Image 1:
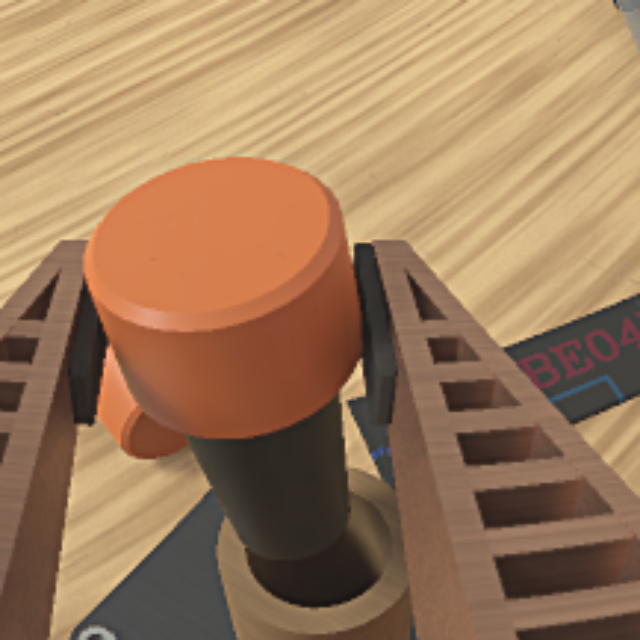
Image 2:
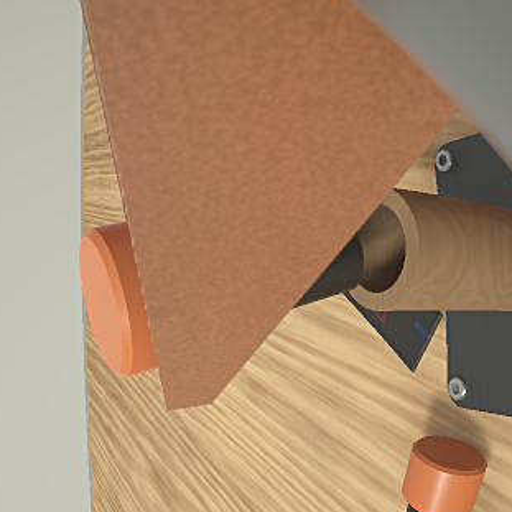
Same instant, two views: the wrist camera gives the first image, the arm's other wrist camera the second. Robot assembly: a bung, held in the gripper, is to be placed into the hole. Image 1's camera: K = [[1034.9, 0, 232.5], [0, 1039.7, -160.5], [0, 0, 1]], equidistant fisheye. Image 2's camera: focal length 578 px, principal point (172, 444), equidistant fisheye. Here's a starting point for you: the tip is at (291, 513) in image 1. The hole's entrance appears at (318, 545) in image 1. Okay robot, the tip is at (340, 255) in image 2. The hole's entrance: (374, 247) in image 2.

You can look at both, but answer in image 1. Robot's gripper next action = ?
Tilt the bung's back end 6° right and 7° towards the camera, pivoting on its tip. Shift the bung 2.6 mm right. Then push it straight in.
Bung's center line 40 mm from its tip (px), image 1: (214, 246)
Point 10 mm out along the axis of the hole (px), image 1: (315, 506)
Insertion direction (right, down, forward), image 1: [0.09, 0.90, 0.42]
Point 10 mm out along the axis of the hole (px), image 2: (330, 245)
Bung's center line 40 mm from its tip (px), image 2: (112, 301)
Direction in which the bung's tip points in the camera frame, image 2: [0.92, -0.29, 0.27]
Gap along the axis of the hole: 9.5 mm
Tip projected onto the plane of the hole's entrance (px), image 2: (382, 257)
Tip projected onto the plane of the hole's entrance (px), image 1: (295, 549)
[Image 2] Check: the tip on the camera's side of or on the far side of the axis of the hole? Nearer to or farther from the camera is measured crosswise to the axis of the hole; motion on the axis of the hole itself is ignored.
Camera's side
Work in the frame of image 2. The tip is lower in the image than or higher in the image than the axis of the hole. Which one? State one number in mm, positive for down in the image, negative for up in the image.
1.6
